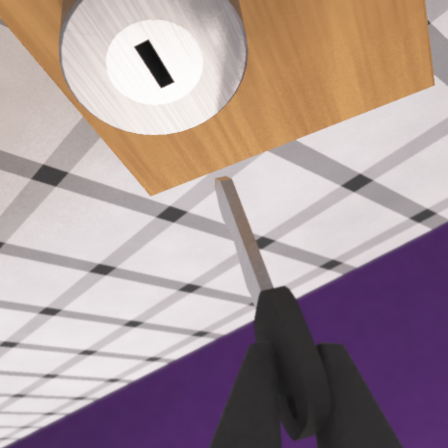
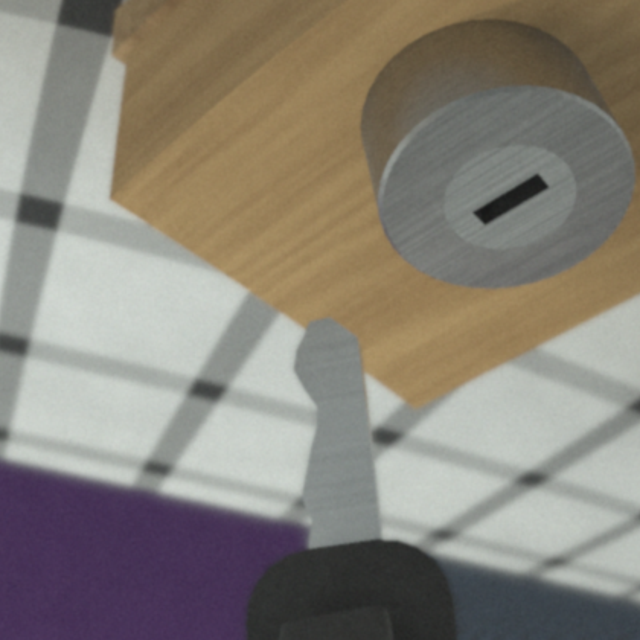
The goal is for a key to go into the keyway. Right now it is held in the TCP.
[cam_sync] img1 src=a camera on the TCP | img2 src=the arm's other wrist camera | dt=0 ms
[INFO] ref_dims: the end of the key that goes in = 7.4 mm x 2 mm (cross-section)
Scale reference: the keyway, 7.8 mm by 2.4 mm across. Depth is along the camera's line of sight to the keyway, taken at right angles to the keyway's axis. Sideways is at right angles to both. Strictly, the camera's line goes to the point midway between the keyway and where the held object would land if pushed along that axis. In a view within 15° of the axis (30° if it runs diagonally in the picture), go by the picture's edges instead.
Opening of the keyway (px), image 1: (154, 64)
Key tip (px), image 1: (220, 181)
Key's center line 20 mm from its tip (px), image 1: (256, 278)
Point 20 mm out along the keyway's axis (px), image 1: (161, 170)
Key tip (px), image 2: (322, 323)
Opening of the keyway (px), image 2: (510, 199)
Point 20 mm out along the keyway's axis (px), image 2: (564, 357)
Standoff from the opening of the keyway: 2 mm
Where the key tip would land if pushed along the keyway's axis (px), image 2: (320, 310)
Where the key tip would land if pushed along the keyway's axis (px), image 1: (219, 172)
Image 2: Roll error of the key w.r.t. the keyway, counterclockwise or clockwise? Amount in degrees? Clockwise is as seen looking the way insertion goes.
25° clockwise
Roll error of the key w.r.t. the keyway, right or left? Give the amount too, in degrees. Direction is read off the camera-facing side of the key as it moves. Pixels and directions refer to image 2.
25° right
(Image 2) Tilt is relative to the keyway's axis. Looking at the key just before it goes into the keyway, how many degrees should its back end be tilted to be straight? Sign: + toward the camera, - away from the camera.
+10°
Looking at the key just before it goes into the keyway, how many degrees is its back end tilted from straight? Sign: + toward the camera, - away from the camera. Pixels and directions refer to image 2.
-10°
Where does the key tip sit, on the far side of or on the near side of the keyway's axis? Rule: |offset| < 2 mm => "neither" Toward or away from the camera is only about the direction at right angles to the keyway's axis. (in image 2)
Far side
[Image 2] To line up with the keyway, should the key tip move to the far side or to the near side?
Near side
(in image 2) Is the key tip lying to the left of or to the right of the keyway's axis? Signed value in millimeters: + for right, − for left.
-22
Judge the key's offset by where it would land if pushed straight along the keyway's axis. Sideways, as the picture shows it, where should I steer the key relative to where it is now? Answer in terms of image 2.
Further right
